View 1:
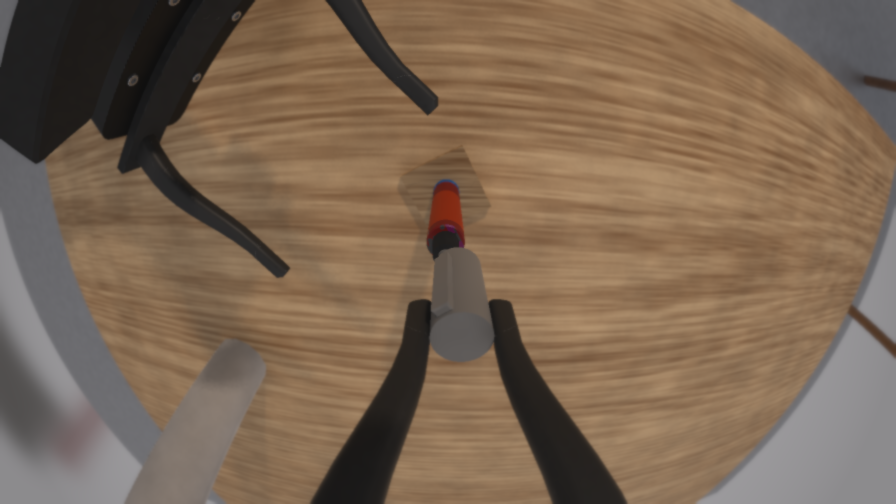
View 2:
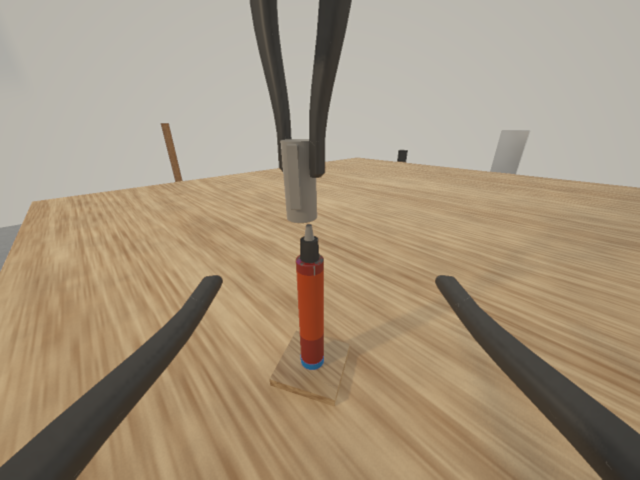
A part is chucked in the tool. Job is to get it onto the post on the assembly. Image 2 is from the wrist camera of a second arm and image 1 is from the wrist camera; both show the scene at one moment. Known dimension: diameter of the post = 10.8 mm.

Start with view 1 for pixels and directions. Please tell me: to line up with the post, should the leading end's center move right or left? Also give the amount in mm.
4 mm left

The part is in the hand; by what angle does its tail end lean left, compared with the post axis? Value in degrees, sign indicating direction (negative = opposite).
0

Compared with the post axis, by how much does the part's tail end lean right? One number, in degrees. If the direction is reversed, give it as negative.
0

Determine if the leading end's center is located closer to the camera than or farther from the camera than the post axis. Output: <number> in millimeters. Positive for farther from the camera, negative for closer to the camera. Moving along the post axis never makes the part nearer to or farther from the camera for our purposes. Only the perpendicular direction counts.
-1

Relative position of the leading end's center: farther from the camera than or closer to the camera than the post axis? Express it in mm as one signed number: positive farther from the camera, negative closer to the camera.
-1
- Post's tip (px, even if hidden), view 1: (445, 265)
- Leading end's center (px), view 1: (457, 268)
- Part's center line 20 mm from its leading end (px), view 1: (459, 299)
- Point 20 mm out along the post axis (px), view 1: (444, 297)
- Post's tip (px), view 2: (308, 225)
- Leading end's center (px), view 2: (302, 217)
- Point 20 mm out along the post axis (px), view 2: (307, 186)
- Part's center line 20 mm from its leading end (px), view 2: (300, 179)
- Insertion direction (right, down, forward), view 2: [0.01, 0.91, 0.42]
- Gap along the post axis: 3 mm
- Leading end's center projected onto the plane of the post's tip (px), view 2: (302, 223)
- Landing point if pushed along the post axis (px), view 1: (457, 264)

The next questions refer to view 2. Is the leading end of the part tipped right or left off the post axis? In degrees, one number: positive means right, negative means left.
1

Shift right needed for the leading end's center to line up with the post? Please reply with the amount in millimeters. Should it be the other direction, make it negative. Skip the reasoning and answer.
3
